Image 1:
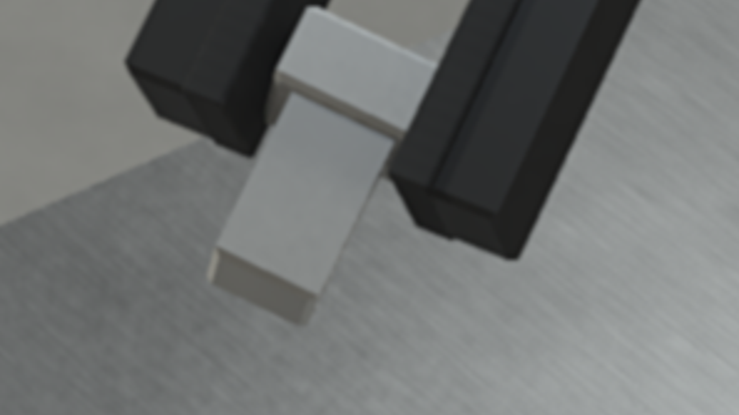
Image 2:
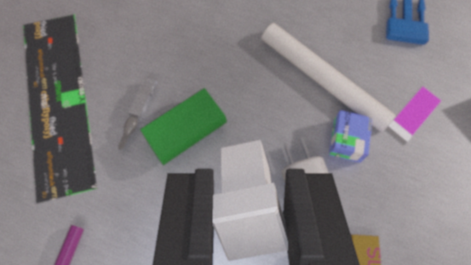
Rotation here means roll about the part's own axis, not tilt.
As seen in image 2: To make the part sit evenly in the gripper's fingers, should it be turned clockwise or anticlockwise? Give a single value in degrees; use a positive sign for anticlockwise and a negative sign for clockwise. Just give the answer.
-14.8

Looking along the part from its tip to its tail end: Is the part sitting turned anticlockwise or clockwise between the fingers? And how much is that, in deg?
14.8° clockwise
